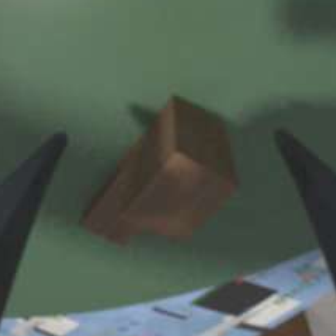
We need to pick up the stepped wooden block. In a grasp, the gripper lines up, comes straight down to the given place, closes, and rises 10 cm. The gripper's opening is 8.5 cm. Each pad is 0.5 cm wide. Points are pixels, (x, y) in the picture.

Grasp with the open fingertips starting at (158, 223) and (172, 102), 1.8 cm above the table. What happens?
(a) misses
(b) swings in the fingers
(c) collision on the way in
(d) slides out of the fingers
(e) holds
e
